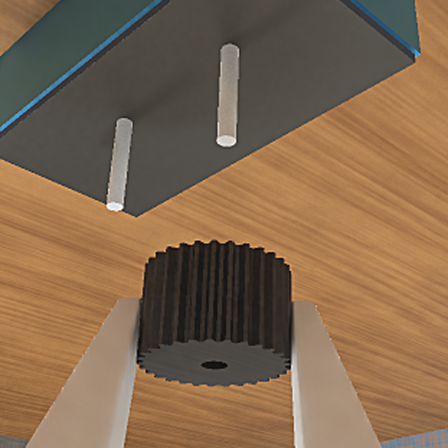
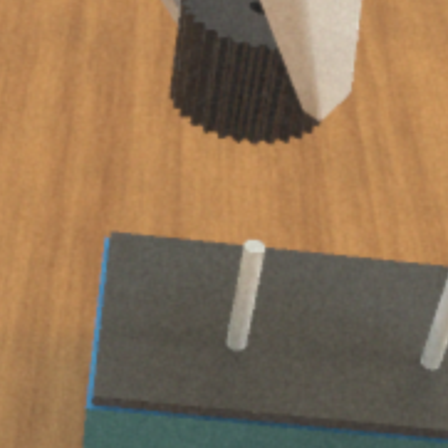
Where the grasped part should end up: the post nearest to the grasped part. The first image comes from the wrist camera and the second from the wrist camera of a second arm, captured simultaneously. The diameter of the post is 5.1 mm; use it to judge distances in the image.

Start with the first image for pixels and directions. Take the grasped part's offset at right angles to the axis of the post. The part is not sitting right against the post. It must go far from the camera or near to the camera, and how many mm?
Far from the camera, by 12.0 mm.
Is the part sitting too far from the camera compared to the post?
No
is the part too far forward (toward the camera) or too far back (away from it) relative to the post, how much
too far forward, 12.0 mm
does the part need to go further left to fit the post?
no
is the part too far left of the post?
yes
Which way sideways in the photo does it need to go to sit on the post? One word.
right
